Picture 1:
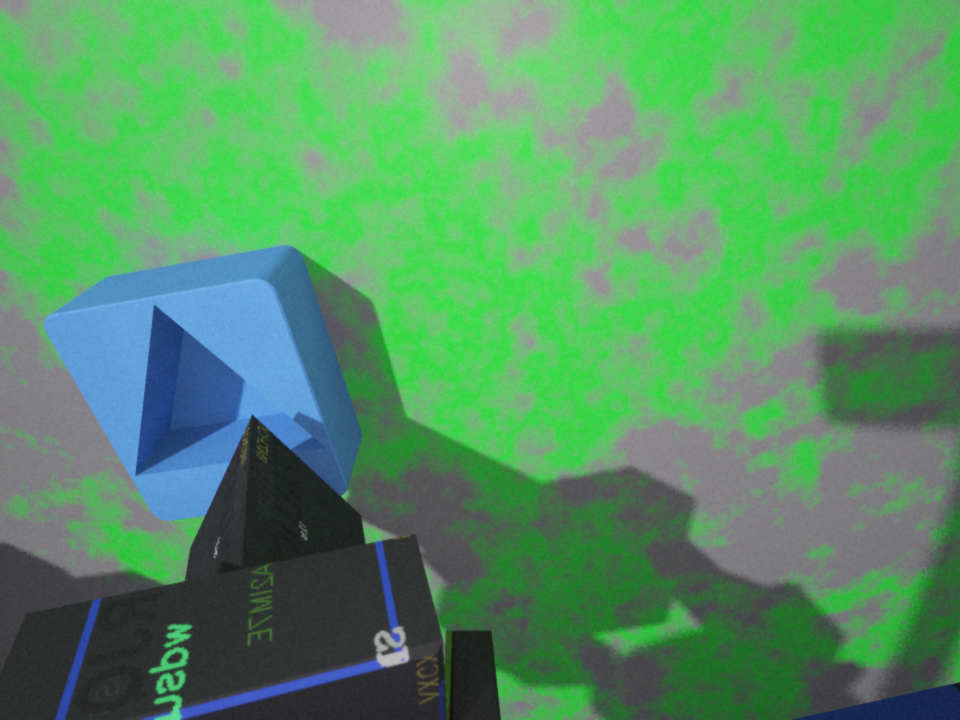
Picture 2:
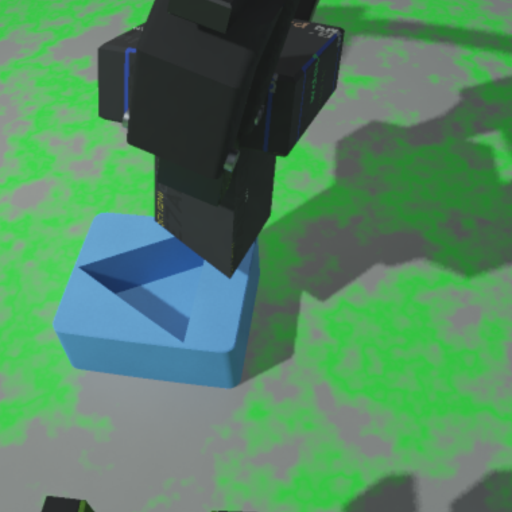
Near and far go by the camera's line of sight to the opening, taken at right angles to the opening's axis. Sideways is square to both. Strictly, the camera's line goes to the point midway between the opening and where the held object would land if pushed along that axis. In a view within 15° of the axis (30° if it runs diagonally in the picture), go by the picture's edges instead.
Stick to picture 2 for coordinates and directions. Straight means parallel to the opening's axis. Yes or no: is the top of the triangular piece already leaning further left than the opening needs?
no
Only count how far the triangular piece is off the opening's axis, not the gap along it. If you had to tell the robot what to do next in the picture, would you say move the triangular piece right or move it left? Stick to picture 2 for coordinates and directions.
I'd say move it left.
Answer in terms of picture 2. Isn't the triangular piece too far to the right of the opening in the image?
Yes
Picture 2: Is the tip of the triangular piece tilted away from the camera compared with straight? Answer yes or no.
no
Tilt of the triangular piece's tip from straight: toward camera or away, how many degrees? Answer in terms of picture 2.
Toward, 13°
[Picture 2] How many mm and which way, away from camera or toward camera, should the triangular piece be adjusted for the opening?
3.6 mm toward the camera.
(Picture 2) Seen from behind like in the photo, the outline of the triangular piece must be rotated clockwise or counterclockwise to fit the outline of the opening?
counterclockwise
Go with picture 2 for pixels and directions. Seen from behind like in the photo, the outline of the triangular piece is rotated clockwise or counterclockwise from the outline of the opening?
clockwise
